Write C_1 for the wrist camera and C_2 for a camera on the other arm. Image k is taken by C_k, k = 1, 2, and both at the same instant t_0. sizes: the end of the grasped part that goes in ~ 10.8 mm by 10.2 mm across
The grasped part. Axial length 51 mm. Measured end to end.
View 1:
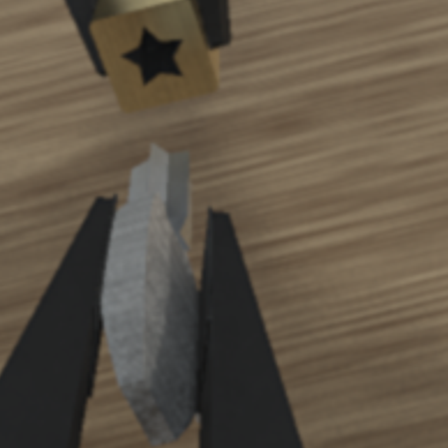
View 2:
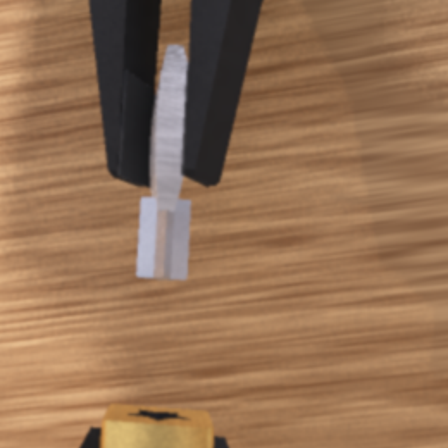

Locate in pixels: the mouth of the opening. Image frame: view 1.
(154, 57)
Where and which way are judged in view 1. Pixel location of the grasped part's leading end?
(164, 167)
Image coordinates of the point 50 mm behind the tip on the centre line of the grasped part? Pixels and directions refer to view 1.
(148, 409)
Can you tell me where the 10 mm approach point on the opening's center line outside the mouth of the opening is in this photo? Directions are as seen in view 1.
(151, 82)
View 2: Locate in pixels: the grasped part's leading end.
(161, 278)
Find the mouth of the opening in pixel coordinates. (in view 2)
(158, 415)
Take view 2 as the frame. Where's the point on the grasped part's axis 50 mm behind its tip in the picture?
(173, 56)
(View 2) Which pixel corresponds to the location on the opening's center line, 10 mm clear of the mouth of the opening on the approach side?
(161, 363)
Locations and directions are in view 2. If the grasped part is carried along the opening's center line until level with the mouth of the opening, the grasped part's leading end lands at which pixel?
(153, 408)
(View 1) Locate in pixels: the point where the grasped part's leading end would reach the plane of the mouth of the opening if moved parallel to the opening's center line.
(171, 89)
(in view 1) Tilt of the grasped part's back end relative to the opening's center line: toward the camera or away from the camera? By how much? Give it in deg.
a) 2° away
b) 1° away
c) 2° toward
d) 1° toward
a
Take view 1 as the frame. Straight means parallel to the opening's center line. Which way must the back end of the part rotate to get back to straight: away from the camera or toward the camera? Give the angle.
Toward the camera, 2°
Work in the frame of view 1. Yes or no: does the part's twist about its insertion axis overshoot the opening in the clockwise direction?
No
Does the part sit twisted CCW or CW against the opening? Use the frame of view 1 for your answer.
It sits twisted 5° CCW.
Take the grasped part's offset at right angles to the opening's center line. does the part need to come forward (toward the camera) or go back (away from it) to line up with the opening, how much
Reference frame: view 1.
forward, 6.7 mm
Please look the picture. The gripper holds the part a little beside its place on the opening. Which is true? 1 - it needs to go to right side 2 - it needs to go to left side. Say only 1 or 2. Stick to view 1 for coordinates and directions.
2
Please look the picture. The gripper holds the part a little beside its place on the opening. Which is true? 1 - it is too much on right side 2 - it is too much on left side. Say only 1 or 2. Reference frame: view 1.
1
